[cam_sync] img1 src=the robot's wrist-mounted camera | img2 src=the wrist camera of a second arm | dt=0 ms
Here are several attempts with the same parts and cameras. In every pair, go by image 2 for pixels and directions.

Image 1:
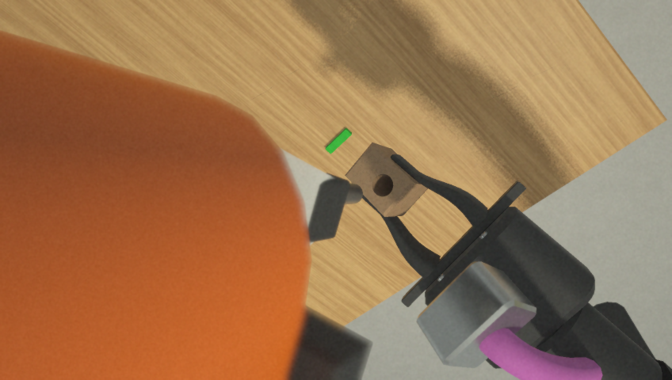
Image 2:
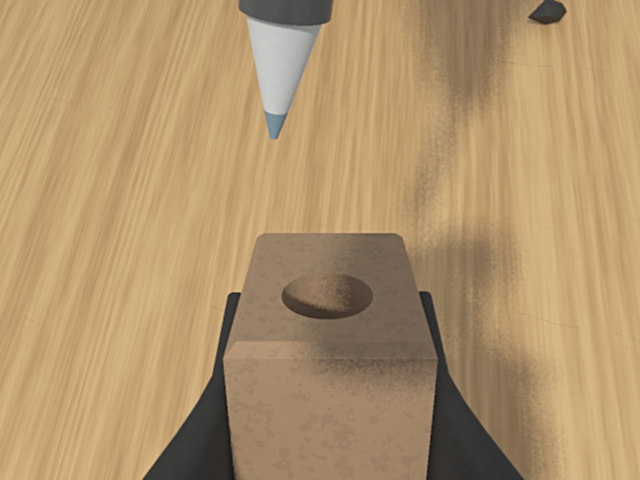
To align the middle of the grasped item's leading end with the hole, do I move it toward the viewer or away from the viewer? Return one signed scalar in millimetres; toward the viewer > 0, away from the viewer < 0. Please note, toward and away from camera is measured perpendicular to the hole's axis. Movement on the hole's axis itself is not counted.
-0.8
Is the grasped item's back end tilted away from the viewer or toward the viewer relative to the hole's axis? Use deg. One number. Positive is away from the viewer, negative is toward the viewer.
-11
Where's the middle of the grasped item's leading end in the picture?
(273, 137)
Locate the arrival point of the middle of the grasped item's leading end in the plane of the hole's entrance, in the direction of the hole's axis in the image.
(280, 298)
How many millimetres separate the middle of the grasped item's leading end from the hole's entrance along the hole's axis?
23.4 mm

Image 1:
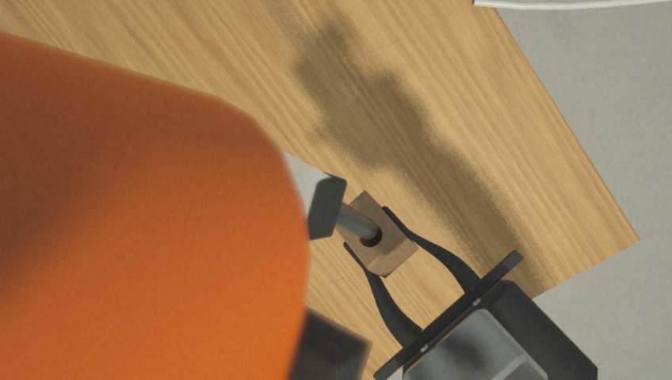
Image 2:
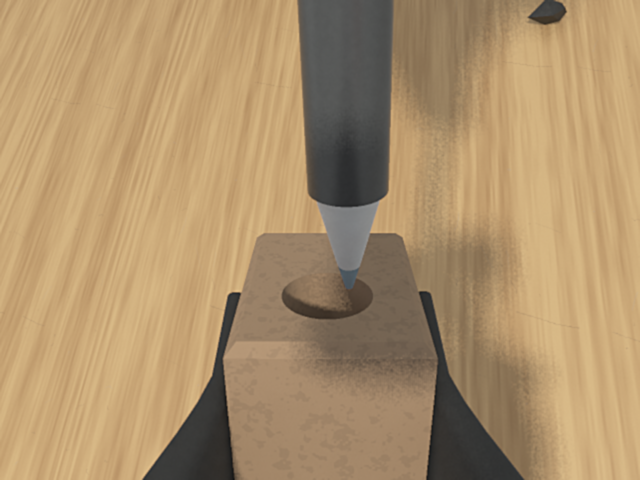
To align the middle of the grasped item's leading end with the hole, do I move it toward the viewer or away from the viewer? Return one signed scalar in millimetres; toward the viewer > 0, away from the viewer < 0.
-2.0
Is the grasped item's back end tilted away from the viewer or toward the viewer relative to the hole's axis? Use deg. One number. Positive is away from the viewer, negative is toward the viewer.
-6
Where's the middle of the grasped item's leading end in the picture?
(349, 286)
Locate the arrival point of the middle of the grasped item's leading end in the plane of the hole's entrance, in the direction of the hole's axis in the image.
(348, 302)
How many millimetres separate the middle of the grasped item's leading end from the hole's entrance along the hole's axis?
2.4 mm

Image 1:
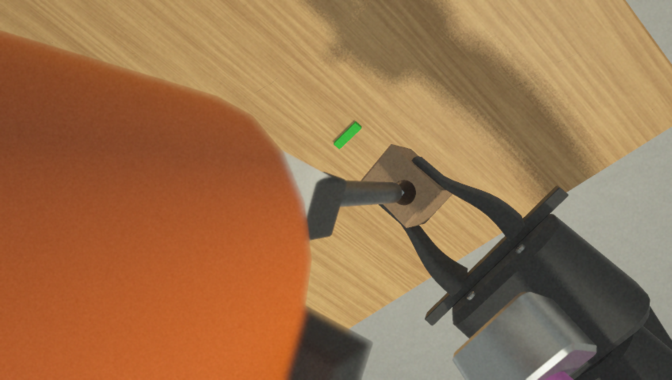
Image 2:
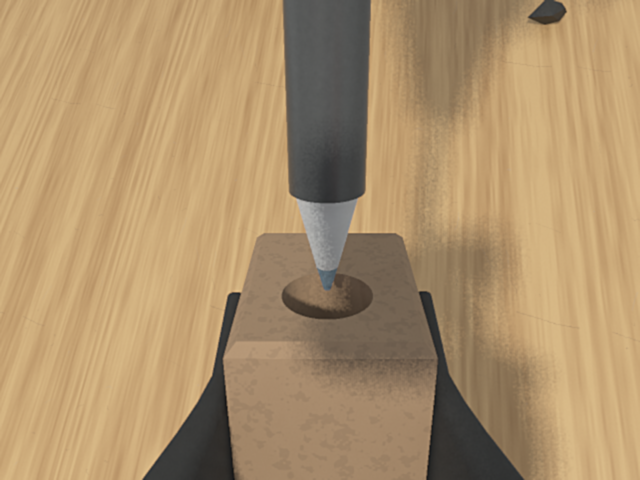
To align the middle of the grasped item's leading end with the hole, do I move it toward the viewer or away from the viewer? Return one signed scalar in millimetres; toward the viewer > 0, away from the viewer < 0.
0.0
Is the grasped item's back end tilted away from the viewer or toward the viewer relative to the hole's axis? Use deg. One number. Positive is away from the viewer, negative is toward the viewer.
0
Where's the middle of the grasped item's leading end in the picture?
(327, 288)
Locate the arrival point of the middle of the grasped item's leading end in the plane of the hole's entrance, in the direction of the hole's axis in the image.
(327, 294)
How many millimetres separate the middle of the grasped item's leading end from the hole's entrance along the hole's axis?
1.0 mm
